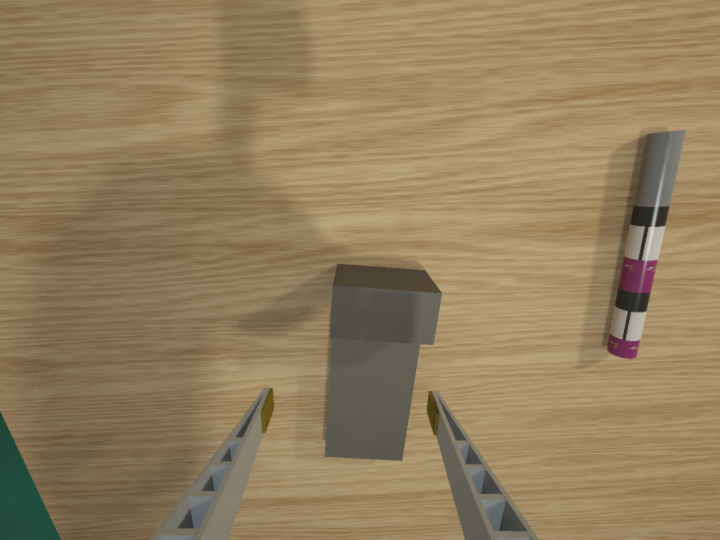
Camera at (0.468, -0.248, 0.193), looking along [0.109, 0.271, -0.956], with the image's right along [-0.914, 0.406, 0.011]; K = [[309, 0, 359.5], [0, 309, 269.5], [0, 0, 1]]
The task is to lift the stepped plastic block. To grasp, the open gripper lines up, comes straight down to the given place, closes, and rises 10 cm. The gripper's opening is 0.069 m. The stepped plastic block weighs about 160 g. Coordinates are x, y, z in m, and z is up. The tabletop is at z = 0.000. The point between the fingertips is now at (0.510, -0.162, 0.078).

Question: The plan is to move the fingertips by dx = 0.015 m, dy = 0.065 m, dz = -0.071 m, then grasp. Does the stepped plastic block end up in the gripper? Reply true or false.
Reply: true

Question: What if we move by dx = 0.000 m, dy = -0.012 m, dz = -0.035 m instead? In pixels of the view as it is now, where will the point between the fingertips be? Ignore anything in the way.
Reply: (342, 338)

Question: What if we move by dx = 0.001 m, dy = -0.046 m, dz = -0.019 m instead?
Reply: (308, 297)

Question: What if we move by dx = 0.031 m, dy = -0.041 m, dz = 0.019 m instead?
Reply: (227, 378)

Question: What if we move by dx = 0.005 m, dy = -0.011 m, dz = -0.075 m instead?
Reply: (339, 312)

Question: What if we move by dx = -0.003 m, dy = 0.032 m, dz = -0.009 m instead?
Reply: (382, 434)

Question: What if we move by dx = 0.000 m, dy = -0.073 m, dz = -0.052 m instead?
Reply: (297, 232)

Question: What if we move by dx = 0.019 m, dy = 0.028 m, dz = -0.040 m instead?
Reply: (343, 398)

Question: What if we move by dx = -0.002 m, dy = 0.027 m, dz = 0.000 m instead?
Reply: (379, 441)
